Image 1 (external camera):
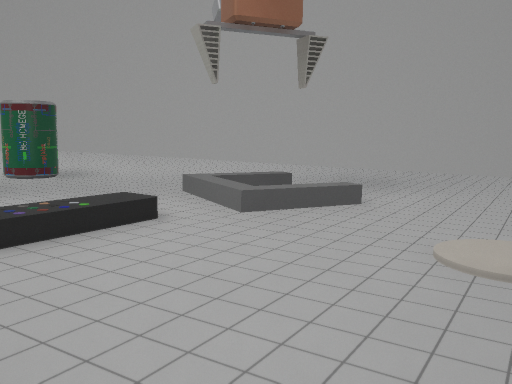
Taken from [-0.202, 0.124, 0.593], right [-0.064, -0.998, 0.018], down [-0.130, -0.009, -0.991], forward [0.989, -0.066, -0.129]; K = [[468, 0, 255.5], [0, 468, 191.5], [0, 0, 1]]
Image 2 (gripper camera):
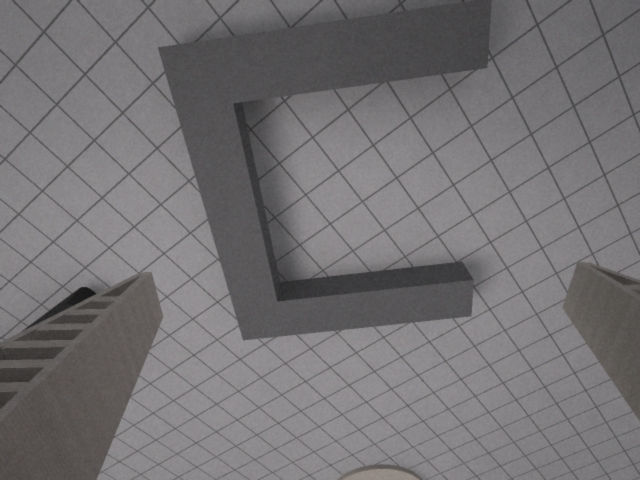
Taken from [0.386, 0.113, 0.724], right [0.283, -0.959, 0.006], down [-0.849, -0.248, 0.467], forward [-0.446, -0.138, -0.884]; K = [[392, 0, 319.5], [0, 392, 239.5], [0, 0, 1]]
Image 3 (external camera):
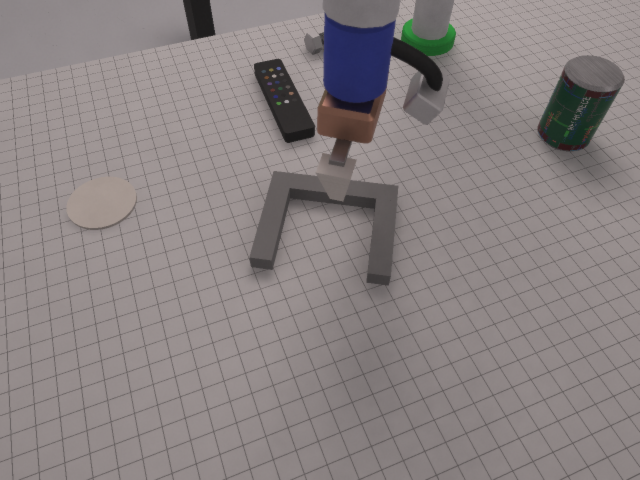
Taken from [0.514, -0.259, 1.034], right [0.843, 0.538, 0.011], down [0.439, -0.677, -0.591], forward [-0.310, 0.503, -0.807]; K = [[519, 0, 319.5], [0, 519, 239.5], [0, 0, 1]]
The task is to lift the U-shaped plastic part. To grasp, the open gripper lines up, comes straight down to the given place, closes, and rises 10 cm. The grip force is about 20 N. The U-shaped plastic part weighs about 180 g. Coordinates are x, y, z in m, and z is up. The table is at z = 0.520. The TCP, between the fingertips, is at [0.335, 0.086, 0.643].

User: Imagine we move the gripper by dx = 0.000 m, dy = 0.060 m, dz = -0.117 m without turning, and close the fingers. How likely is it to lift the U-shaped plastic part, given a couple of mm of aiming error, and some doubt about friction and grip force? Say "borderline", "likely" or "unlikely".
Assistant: likely

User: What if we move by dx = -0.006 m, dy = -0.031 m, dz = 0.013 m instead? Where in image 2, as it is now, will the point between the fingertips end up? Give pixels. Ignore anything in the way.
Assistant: [482, 372]

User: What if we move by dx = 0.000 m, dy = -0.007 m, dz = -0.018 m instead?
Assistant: [378, 259]
